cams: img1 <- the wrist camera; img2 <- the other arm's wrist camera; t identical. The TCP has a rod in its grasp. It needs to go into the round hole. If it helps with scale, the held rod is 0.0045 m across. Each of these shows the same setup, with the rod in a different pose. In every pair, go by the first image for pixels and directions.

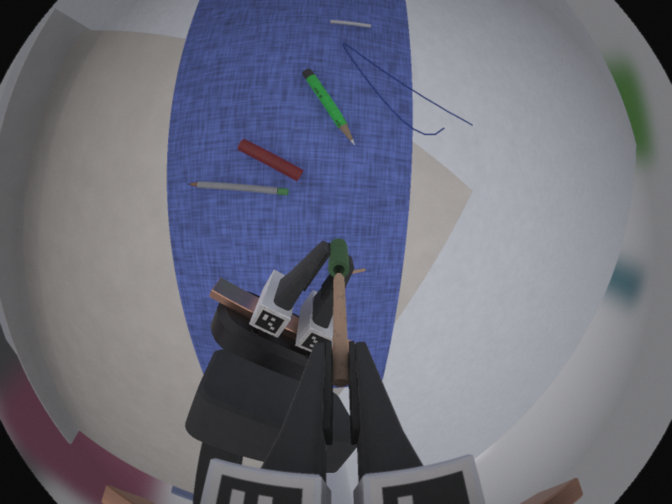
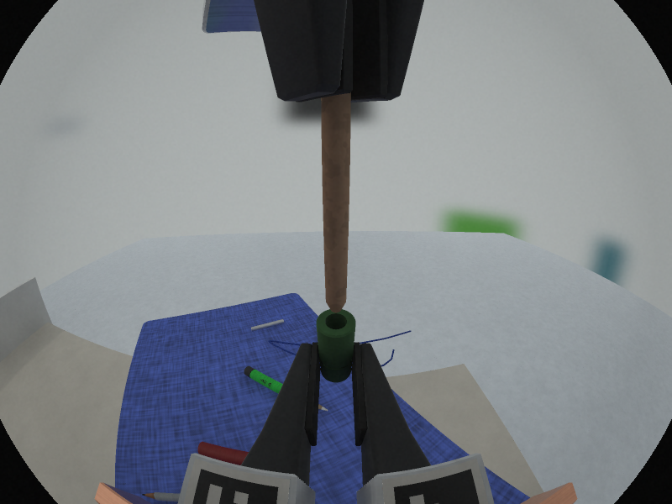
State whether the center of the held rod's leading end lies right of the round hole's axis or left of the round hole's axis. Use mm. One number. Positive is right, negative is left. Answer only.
0.0

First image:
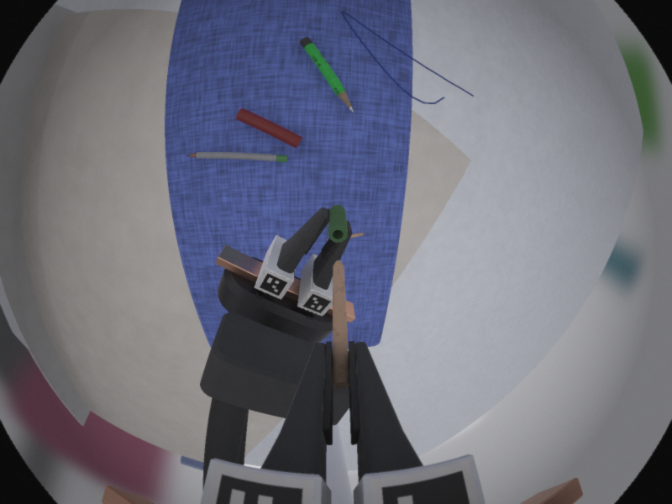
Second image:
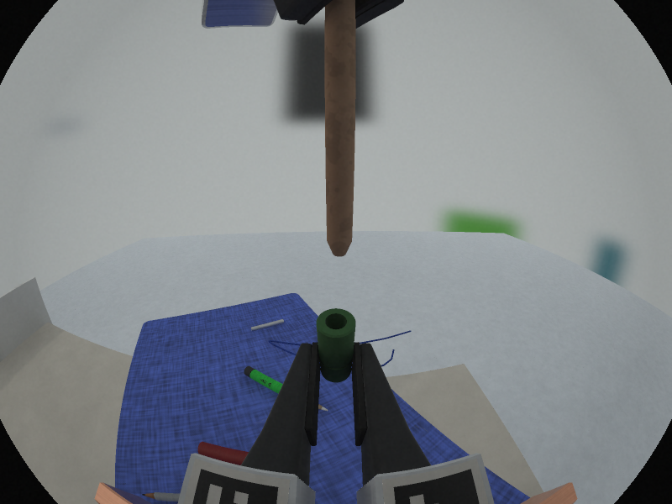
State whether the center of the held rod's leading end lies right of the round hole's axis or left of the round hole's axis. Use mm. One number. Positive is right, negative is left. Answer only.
-0.1

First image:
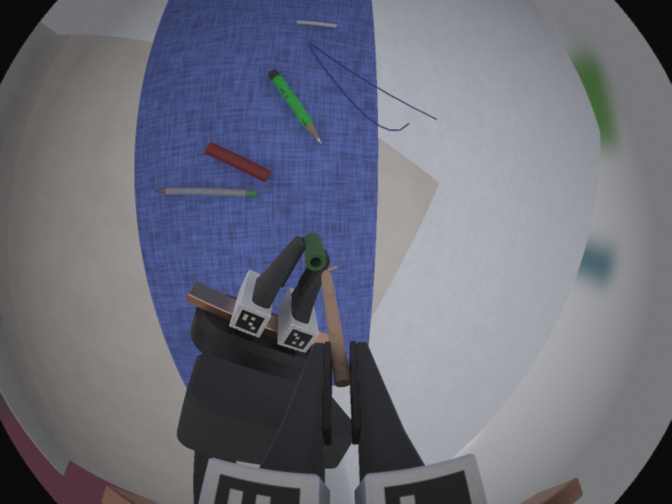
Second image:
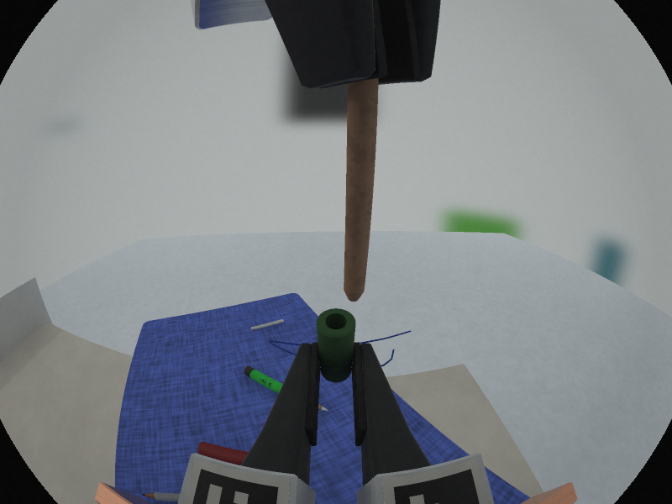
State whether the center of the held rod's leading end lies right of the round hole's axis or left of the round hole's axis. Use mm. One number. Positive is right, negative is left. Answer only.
3.6

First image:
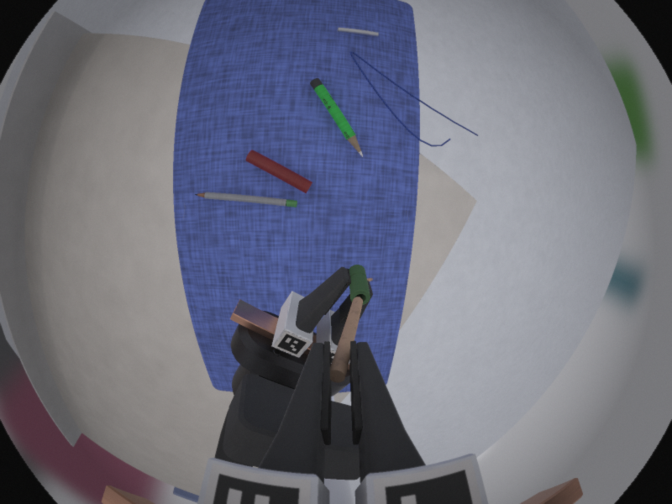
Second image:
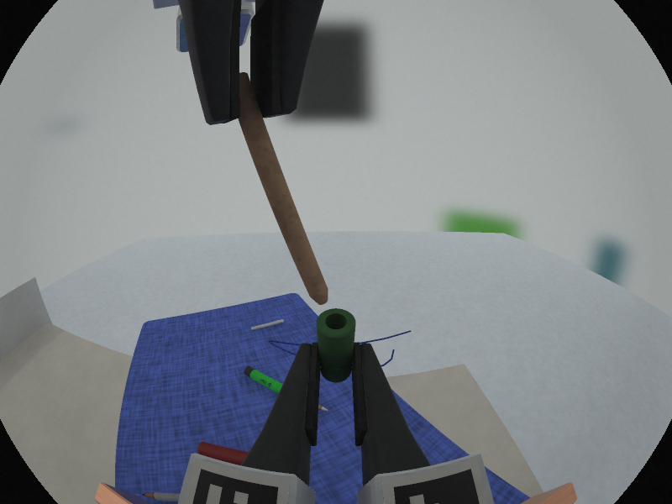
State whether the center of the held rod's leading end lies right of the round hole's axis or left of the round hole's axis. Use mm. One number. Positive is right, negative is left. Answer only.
-1.0

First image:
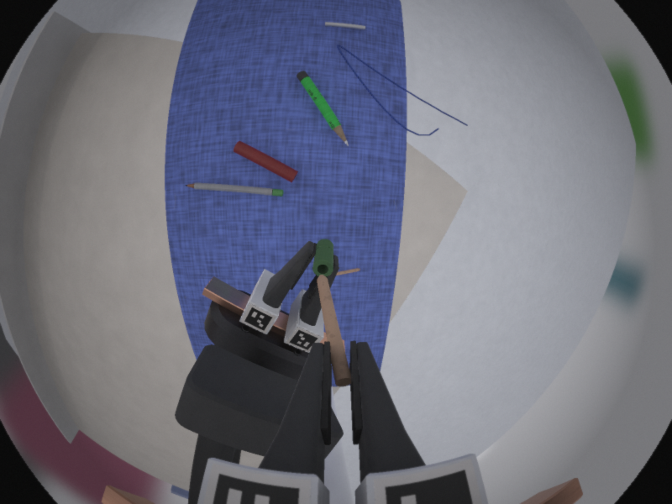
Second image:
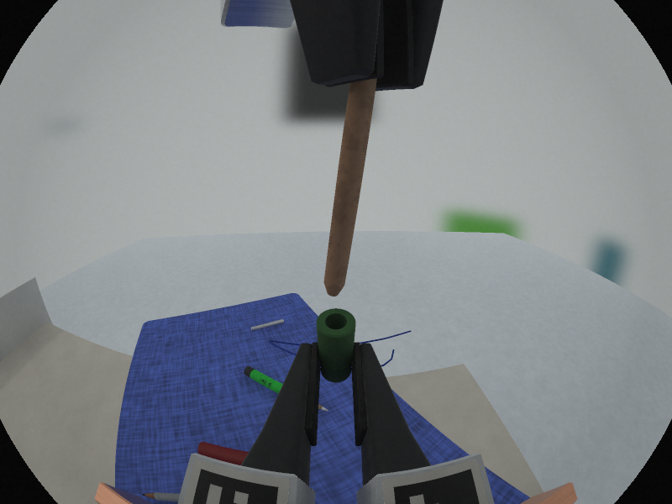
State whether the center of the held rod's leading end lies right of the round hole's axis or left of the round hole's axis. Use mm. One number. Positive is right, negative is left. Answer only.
-0.2
